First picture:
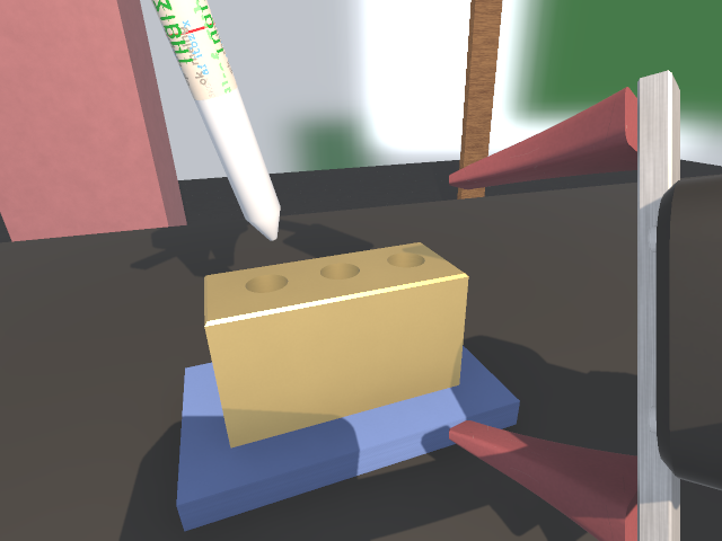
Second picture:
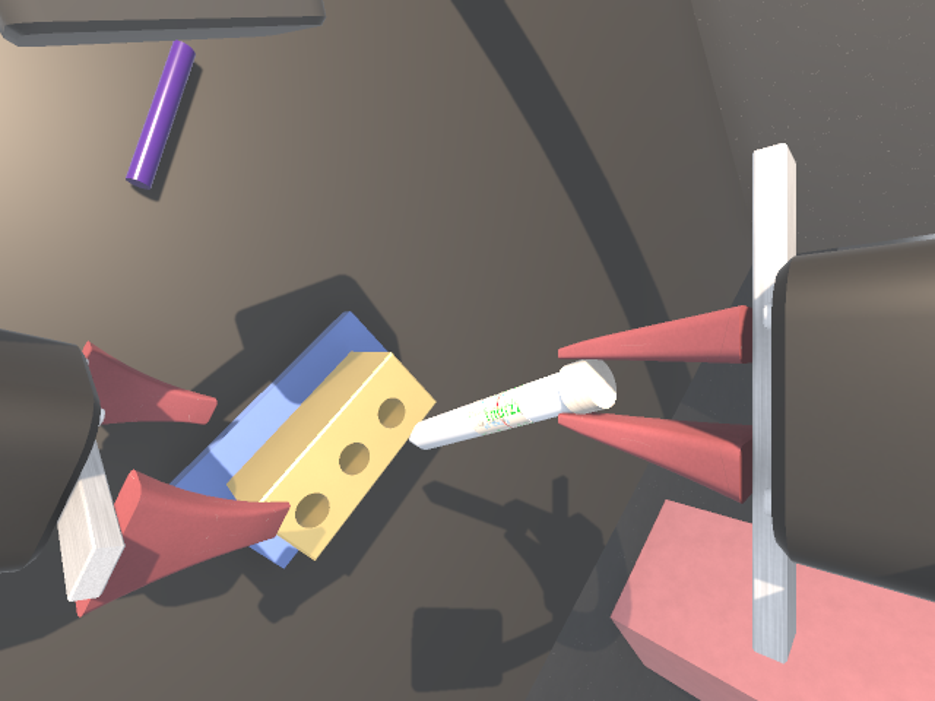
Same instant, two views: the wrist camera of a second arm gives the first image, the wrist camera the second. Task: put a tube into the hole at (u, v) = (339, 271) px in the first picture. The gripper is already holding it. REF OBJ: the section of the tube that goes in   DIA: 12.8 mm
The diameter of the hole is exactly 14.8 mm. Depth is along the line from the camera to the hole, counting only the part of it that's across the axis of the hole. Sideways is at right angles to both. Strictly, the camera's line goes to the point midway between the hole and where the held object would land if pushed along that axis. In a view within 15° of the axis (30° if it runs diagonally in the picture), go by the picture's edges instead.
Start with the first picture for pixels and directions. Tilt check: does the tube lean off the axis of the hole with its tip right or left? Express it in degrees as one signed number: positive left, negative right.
-11
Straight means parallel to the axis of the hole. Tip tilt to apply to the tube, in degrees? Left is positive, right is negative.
+11°
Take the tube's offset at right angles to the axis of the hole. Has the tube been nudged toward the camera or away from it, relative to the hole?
Away from it
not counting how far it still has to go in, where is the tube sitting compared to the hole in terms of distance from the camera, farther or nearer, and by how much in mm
farther, 6 mm
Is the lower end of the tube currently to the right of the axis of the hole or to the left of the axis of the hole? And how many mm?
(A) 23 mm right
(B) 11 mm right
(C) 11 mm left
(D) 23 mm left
D
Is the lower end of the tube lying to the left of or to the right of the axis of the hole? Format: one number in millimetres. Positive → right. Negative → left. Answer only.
-23
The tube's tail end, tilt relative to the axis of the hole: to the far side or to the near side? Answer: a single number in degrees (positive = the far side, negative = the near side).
-15
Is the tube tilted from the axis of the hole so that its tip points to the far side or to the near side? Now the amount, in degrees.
far side, 15 degrees
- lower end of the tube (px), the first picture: (273, 238)
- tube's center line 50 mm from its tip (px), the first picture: (218, 99)
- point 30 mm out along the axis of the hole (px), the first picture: (335, 191)
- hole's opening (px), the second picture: (354, 458)
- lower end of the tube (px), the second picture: (412, 439)
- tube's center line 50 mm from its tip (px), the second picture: (478, 418)
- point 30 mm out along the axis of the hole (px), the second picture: (385, 474)
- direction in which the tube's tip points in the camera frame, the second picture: [-0.60, 0.31, 0.74]
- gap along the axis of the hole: 13 mm
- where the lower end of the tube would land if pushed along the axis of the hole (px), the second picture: (398, 434)
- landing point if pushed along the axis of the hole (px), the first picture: (276, 269)
